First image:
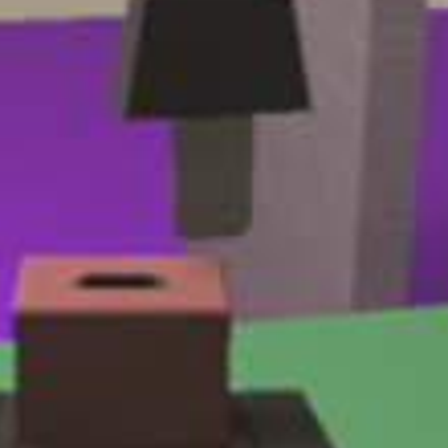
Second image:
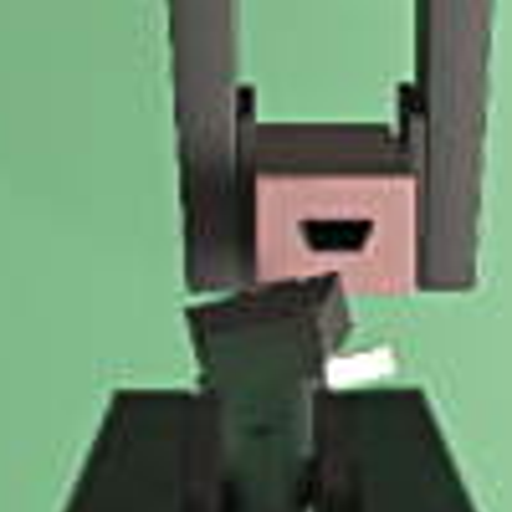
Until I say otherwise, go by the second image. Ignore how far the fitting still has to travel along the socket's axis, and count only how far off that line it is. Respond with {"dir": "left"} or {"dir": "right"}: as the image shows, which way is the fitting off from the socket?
{"dir": "left"}
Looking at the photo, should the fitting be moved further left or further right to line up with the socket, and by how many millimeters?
Further right, 7.9 mm
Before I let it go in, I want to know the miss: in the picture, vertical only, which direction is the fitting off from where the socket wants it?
Down
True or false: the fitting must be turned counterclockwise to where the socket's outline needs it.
False
